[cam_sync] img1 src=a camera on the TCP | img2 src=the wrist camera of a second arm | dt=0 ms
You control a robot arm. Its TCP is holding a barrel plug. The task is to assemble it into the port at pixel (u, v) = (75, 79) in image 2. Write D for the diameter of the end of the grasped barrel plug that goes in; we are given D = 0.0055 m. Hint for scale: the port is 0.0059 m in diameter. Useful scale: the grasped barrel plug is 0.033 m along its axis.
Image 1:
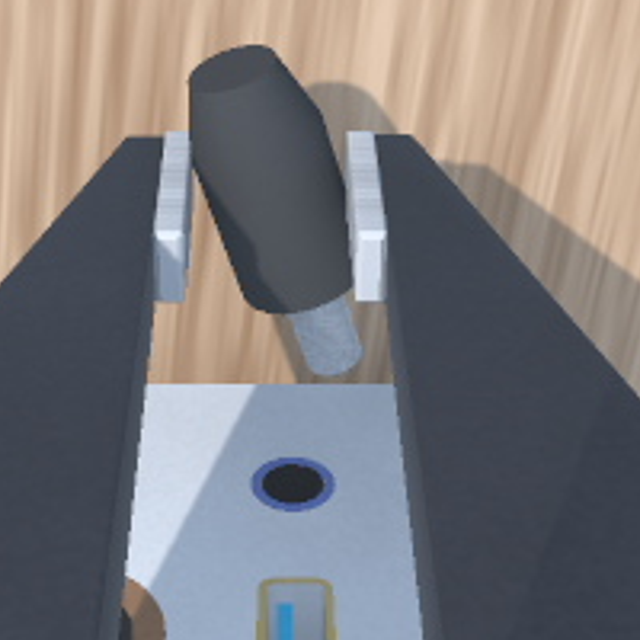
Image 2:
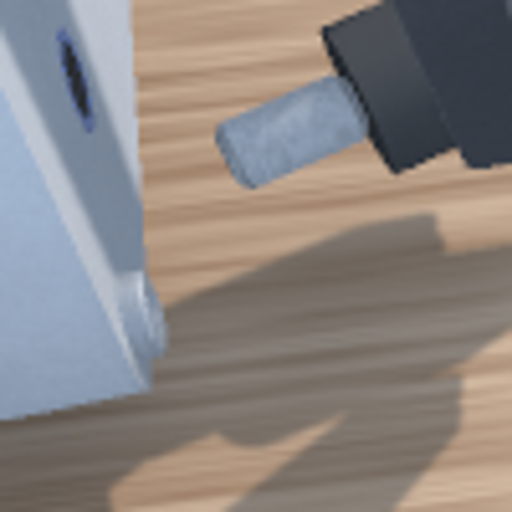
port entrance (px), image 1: [292, 483]
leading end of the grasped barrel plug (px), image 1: [336, 363]
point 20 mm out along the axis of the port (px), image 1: [294, 306]
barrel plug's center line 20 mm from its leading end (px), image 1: [276, 193]
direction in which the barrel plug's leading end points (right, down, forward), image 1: [0.29, 0.83, 0.48]
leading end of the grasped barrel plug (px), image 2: [226, 161]
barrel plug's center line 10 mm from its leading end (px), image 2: [346, 107]
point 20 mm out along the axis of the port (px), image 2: [339, 28]
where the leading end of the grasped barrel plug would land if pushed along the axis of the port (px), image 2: [107, 184]
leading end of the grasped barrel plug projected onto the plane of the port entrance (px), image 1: [335, 439]

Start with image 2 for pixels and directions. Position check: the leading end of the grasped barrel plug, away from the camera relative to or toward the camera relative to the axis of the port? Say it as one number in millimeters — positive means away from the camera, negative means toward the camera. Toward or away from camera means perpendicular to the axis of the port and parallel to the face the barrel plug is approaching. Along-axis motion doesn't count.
1.0

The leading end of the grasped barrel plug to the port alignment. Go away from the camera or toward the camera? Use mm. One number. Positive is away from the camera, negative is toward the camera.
-1.0

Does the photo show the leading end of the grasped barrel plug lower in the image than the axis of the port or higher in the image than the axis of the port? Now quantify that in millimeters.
8.1 mm lower

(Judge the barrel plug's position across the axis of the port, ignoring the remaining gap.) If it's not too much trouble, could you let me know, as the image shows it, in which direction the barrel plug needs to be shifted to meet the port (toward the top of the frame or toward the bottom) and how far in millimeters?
Toward the top of the frame, 8.1 mm

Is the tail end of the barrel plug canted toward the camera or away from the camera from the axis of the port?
away

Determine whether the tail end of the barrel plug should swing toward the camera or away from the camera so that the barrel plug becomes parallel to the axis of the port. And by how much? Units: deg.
12° toward

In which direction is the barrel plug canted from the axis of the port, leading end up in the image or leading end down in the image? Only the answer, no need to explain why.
down

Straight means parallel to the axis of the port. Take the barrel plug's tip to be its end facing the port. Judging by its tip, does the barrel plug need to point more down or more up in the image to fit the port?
up

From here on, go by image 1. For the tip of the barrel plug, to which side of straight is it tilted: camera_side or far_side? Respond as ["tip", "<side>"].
["tip", "far_side"]

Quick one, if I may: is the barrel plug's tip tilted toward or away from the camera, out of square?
Away
